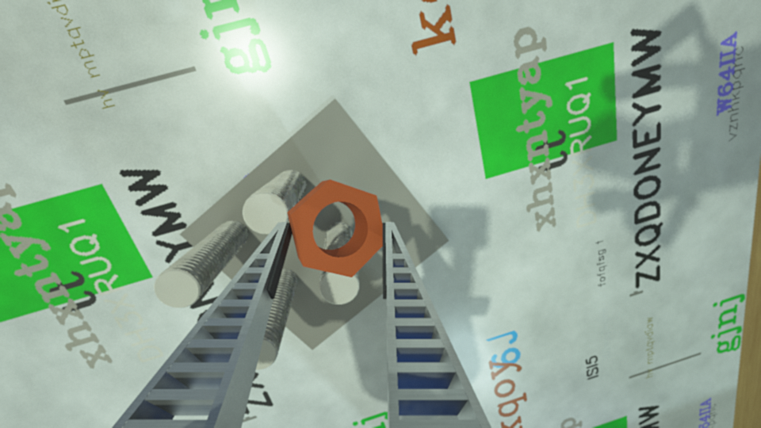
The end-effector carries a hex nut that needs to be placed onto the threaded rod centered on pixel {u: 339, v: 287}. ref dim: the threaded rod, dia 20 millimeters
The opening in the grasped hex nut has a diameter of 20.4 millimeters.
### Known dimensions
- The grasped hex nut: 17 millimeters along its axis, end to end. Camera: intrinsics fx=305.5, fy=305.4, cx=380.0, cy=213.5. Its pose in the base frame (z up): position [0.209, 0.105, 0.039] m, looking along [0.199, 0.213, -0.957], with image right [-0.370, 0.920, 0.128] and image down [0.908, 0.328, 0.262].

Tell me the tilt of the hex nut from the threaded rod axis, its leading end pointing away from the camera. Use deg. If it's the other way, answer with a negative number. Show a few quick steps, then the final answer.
Leading end at (331, 225)
10 mm back along its center line: (336, 227)
If it were straight, that would be at (330, 233)
The difference has a component of 5.1 px nearer to the camera
At about 2.48 px/mm, that's 5.1 / 2.48 = 2.1 mm
Its back end leans asin(2.1 / 10) = 12° that way, so its leading end points further from the camera
Final answer: 12

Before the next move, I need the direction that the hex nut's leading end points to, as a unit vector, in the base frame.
[0.26, -0.15, -0.95]

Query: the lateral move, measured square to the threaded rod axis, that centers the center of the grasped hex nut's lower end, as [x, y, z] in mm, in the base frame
[31.7, 14.9, 0.0]

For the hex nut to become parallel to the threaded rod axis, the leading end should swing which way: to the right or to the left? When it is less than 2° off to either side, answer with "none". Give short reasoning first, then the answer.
Leading end at (331, 225)
10 mm back along its center line: (336, 227)
If it were straight, that would be at (330, 233)
The difference has a component of 5.9 px to the right
At about 2.63 px/mm, that's 5.9 / 2.63 = 2.2 mm
Its back end leans asin(2.2 / 10) = 13° that way, so its leading end points to the left
Final answer: Right

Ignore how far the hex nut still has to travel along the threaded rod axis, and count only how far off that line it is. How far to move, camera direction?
34.7 mm away from the camera.

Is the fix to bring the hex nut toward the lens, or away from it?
Away from the lens, 34.7 mm.

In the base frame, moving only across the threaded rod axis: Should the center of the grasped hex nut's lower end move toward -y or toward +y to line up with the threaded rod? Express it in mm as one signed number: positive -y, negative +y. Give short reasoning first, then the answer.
Move to the right ≈ 4.3 mm, along [-0.31, 0.95, 0.00]
Move further from the camera ≈ 34.7 mm, along [0.95, 0.31, 0.00]
y: 4.3 × 0.95 + 34.7 × 0.31 = 14.8 mm
Final answer: -14.8
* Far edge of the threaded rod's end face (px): (338, 304)
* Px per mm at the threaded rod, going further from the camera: 1.9
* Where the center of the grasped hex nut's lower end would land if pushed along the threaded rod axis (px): (332, 217)
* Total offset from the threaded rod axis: 35.0 mm
